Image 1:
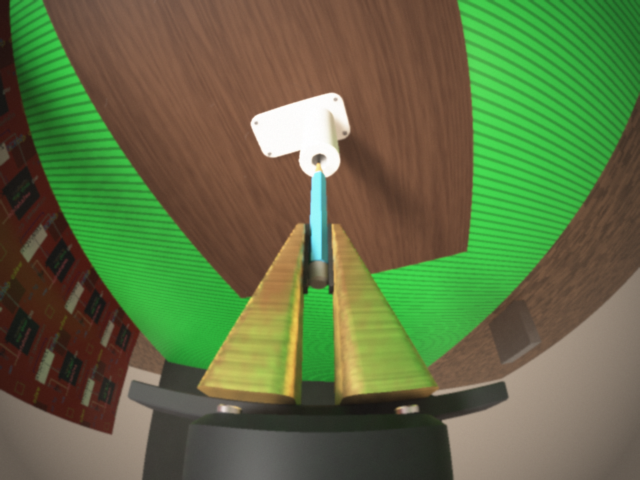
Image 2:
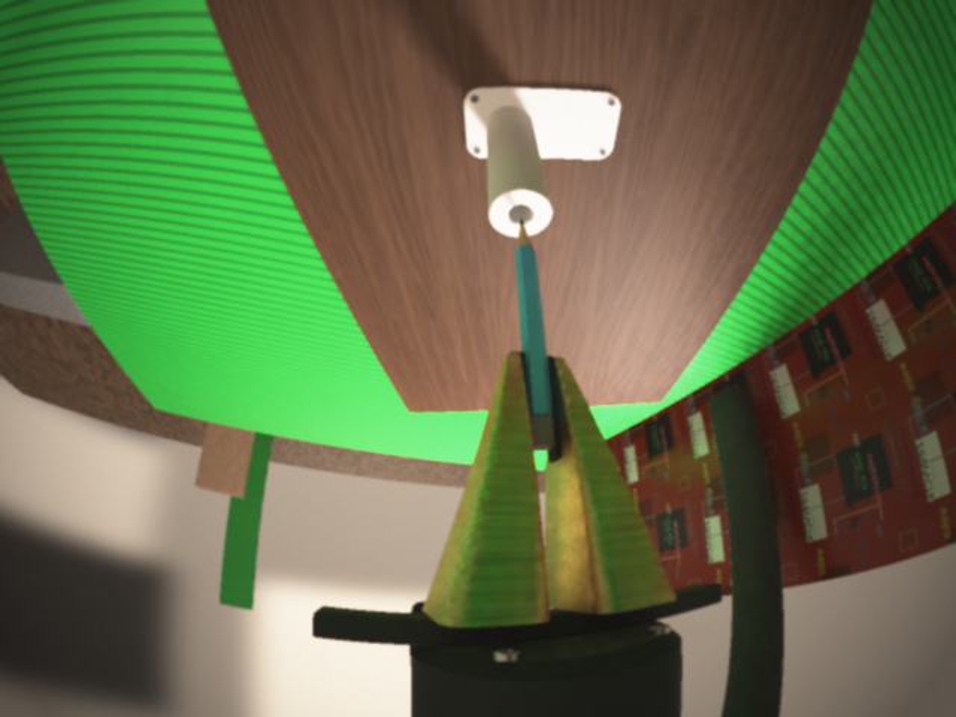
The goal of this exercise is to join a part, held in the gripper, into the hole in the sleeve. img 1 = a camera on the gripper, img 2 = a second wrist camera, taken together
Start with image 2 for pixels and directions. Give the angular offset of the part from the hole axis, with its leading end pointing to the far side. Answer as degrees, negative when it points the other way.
0
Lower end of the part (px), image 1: (318, 161)
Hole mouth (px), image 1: (319, 161)
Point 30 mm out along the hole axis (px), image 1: (319, 188)
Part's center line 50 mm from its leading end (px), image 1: (318, 214)
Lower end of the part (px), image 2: (521, 219)
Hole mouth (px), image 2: (520, 214)
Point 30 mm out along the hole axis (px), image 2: (526, 272)
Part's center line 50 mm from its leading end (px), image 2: (532, 327)
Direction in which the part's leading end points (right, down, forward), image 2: [0.00, -0.87, 0.50]
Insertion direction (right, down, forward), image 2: [0.00, -0.87, 0.50]
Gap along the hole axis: 1.7 mm
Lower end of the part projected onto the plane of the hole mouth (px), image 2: (521, 216)
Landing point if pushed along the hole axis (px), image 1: (318, 160)
